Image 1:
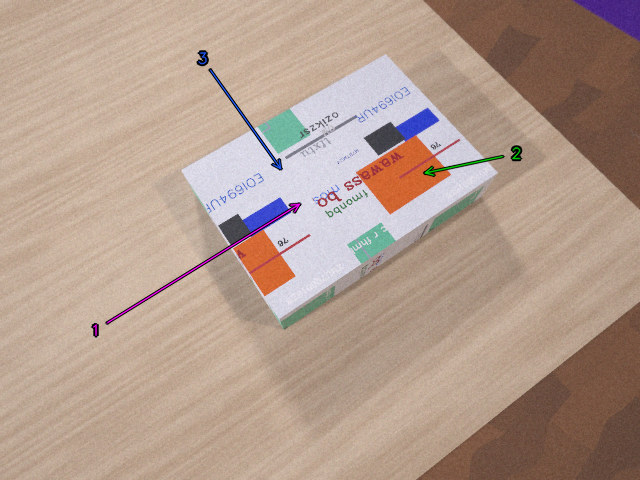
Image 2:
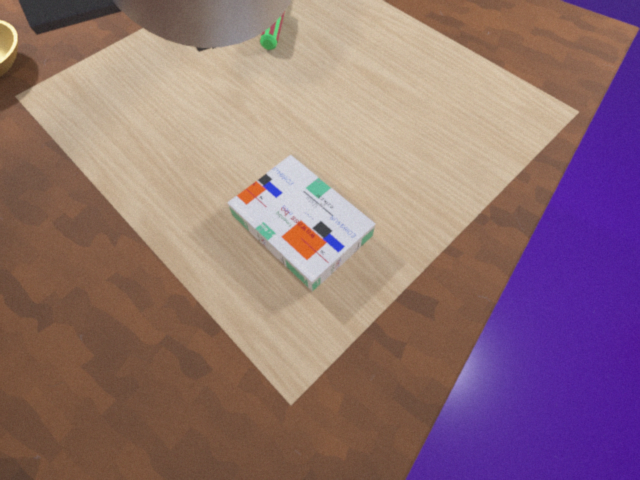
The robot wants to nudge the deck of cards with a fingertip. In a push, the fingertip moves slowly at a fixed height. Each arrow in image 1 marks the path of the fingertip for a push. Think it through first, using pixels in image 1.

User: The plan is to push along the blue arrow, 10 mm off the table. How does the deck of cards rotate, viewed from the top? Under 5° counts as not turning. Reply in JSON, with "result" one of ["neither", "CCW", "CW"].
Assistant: Center of mass: (338, 183)
Path: (210, 69) to (280, 168)
Looking along the push, its line passes 16 mm right of the center of mass.
Pushing on the right turns it counterclockwise.
Answer: {"result": "CCW"}
